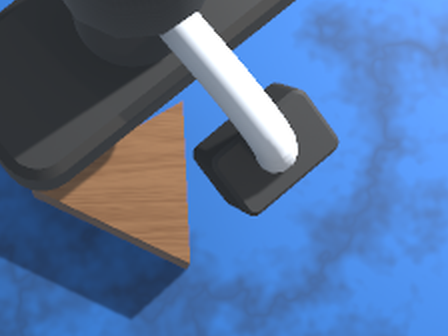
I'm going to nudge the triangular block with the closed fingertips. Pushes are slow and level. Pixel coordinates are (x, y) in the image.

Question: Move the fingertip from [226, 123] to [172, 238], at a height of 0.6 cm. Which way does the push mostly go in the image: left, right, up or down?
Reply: down

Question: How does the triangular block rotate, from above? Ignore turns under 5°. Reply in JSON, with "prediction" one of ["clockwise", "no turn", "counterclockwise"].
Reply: {"prediction": "clockwise"}
